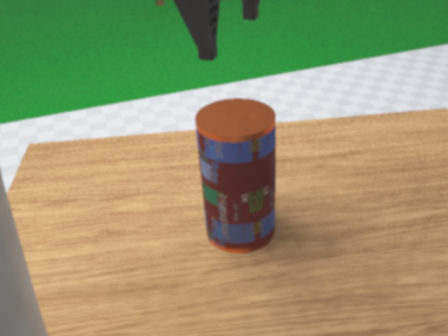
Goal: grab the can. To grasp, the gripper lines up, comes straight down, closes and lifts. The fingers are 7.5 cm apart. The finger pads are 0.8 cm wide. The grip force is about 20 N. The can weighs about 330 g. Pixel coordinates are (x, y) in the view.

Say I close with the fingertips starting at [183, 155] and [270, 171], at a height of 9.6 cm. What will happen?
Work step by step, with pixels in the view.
Way in: clear.
The fingers overlap it by 2.6 cm from their tips.
They meet a corner or a slope.
That's too steep for friction to hold.
Answer: It slips out as the fingers close.
